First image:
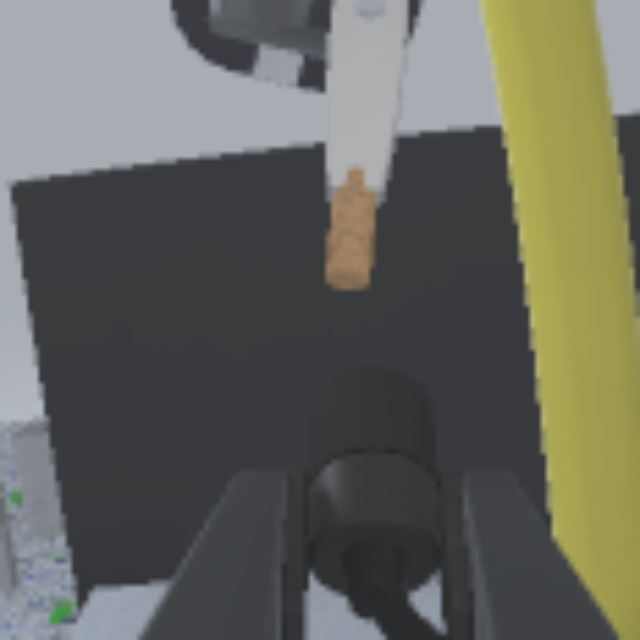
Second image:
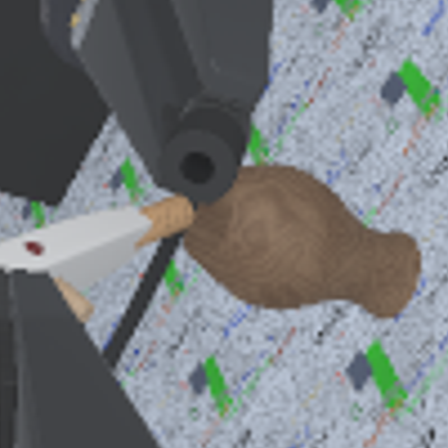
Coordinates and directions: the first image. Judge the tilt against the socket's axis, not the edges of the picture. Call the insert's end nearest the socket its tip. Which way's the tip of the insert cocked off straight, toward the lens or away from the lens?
Away
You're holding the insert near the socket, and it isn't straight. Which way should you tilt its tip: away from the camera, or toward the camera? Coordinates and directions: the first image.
toward
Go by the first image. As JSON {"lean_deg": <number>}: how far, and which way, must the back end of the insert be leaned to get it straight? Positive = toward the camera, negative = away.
{"lean_deg": -25.2}
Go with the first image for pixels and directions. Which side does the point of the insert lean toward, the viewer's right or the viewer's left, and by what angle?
The viewer's left, 4.6°
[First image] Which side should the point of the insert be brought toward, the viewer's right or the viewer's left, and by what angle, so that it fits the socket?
The viewer's right, 4.6°
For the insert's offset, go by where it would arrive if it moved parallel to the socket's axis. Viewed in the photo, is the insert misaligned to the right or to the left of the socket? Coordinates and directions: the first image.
Left
